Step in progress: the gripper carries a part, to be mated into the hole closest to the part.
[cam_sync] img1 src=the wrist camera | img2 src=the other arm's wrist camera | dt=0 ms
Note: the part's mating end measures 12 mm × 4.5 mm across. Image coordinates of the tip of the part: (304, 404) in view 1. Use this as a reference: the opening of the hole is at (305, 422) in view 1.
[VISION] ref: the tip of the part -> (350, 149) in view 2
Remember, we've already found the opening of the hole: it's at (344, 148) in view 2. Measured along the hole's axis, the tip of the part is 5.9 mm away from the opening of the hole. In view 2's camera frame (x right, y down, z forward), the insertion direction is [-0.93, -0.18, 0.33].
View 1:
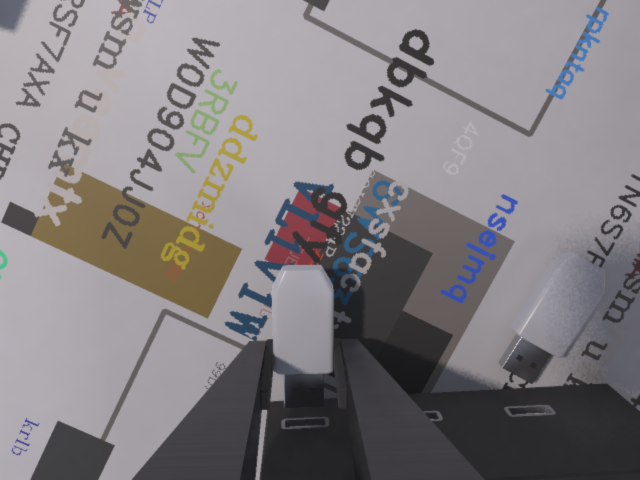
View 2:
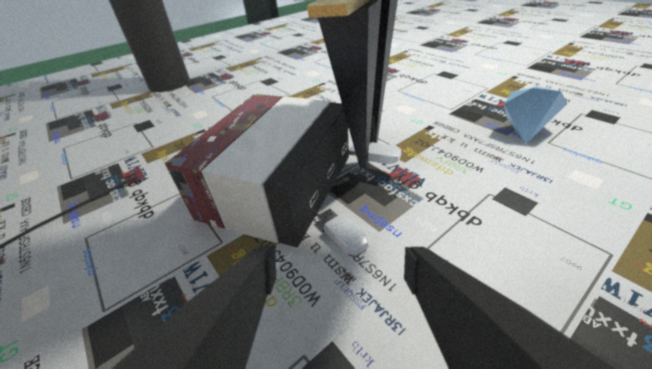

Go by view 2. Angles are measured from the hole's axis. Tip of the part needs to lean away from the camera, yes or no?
No
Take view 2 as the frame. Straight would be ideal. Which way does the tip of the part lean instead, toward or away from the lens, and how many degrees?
Away from the lens, 3°
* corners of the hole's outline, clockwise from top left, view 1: (285, 420), (325, 418), (325, 425), (284, 427)
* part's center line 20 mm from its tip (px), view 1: (303, 342)
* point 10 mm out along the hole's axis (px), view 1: (303, 392)
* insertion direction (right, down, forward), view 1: [0.04, 0.98, 0.17]
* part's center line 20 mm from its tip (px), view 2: (372, 152)
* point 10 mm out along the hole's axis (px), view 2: (355, 149)
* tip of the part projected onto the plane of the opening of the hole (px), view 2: (344, 148)
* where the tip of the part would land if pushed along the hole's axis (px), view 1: (305, 422)
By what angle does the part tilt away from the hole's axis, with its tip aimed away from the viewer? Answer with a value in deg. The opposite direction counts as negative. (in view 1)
3
